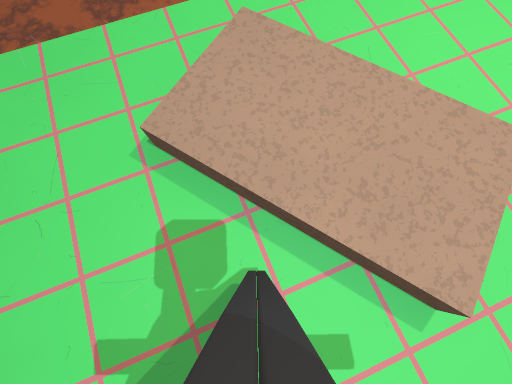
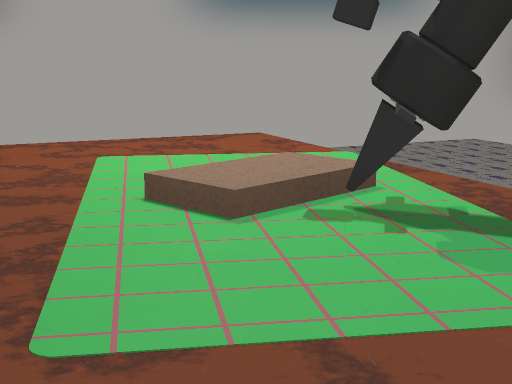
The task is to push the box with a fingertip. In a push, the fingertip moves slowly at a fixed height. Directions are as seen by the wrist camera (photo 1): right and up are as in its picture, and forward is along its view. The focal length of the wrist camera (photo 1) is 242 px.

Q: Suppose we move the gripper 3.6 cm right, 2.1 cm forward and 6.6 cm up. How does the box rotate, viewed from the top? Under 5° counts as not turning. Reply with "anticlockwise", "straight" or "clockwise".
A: straight

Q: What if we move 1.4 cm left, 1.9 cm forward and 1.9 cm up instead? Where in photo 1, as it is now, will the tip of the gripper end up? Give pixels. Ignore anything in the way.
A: (230, 229)

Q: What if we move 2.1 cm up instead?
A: (256, 230)

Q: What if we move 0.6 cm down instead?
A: (257, 288)
